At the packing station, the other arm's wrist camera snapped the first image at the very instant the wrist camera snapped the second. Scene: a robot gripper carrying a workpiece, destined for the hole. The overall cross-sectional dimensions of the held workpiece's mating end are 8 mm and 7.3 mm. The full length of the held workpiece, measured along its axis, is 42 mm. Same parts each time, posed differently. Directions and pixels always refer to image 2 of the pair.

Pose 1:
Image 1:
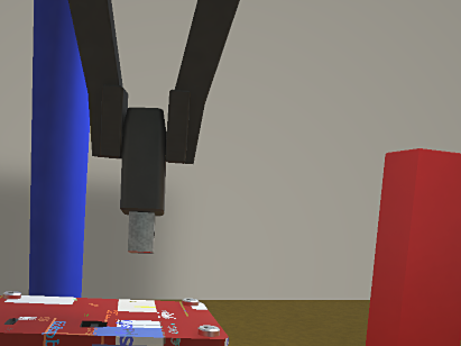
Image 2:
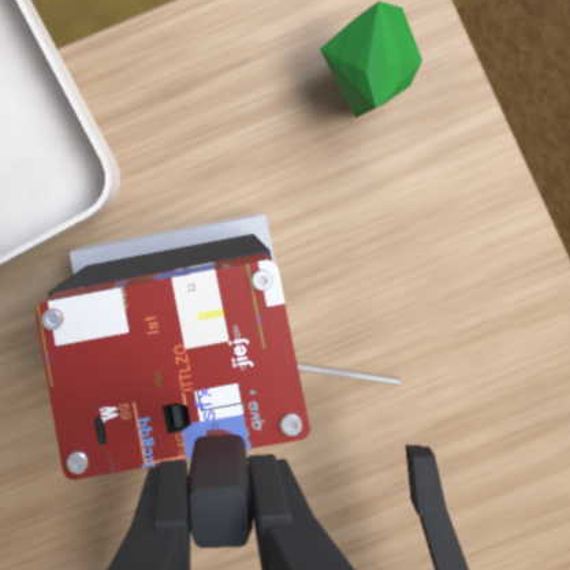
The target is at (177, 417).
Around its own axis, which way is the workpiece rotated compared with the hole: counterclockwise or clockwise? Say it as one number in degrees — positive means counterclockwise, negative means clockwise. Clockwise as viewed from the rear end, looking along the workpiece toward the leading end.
-7

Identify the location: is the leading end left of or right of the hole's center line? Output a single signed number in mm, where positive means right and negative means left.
12.9

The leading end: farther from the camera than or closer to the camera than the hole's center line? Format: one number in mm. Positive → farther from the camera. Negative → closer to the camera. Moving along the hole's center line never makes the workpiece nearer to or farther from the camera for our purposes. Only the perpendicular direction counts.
-2.6
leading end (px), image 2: (221, 445)
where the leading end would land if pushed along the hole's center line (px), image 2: (219, 410)

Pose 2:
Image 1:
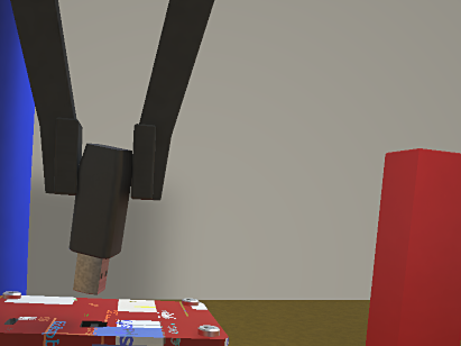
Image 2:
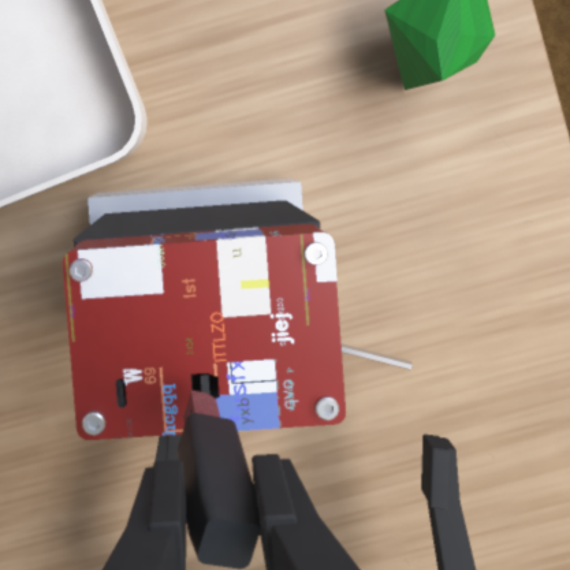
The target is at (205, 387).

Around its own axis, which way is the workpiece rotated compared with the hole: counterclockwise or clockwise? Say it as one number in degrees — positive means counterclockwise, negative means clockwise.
-19

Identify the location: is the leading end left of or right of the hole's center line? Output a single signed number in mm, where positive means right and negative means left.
-1.6

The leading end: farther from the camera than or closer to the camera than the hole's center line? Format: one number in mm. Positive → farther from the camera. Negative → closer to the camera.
0.1
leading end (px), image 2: (200, 405)
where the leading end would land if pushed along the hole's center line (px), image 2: (199, 388)

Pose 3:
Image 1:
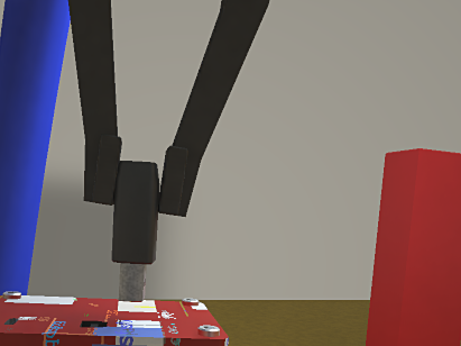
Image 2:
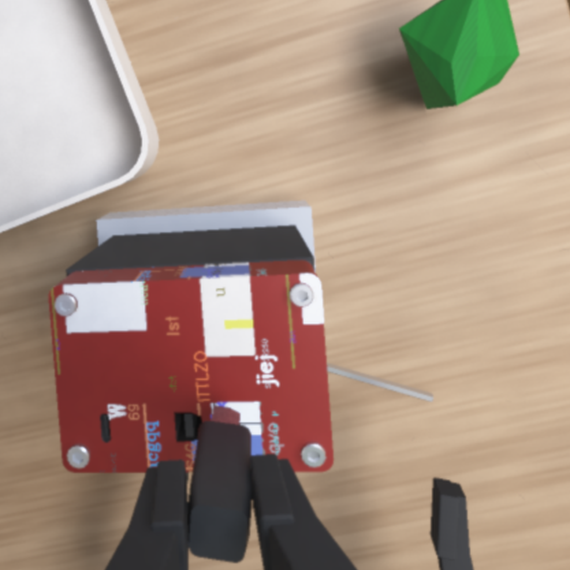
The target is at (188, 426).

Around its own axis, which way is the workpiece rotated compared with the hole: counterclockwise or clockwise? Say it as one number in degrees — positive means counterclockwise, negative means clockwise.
-8

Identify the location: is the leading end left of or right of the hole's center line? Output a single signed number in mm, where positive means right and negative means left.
9.8

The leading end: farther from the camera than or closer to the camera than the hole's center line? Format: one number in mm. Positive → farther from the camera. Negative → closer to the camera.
-7.4
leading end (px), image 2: (225, 420)
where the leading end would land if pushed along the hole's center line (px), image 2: (226, 408)
